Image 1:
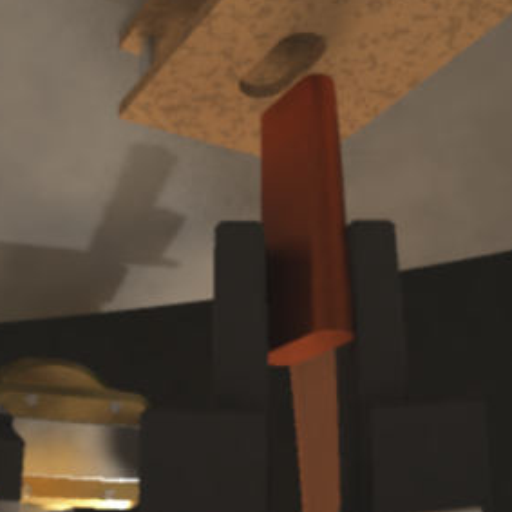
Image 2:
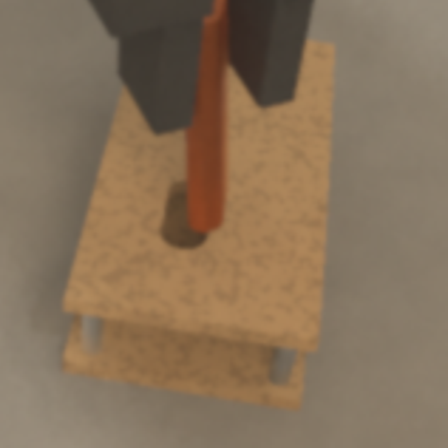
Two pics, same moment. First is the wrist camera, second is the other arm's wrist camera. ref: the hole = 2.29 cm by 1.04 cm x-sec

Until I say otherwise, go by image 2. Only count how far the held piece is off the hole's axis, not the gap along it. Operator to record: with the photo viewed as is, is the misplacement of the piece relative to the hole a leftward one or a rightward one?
Rightward
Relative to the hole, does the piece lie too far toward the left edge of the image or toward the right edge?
It lies too far toward the right edge.
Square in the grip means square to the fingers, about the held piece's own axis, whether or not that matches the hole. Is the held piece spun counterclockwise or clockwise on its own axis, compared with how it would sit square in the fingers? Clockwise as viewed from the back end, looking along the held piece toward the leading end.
clockwise
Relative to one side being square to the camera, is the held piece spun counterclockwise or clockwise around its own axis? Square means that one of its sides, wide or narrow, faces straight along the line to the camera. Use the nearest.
clockwise
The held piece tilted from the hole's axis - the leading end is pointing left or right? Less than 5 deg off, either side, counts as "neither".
right
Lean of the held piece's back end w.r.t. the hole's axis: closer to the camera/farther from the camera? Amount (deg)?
0 deg
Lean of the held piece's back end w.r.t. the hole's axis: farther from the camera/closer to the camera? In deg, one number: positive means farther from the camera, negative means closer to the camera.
0
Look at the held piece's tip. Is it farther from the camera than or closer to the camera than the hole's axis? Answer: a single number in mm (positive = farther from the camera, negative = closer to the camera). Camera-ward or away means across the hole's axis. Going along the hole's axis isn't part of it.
-2
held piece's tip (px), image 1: (296, 102)
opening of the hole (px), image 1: (281, 67)
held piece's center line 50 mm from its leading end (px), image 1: (304, 343)
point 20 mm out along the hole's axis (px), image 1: (294, 152)
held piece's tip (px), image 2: (208, 200)
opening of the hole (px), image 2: (187, 213)
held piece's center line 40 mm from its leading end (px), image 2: (205, 43)
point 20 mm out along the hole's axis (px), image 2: (196, 143)
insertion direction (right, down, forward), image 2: [-0.04, 0.64, 0.77]
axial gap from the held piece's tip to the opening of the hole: 6 mm
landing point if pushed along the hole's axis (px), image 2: (205, 221)
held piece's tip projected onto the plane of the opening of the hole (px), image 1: (292, 77)
